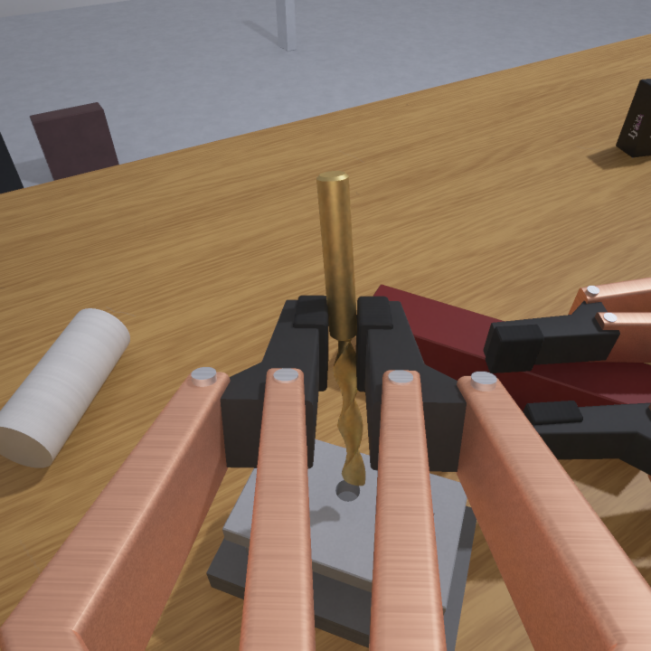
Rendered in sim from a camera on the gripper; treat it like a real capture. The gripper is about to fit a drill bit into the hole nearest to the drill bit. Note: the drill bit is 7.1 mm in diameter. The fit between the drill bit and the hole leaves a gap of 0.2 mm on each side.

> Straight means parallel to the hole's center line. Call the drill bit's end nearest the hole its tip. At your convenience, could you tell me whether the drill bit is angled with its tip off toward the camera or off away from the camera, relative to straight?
Toward
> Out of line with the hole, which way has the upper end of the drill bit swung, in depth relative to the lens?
Away from the lens
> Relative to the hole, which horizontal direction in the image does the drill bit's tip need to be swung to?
Left
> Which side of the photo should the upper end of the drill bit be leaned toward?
The right.
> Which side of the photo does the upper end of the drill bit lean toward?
The left.
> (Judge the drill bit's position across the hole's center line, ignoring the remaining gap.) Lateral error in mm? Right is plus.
2 mm
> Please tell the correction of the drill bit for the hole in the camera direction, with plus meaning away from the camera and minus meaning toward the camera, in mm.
+2 mm
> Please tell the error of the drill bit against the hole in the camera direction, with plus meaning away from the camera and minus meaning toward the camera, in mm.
-2 mm
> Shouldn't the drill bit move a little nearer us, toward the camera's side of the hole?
No
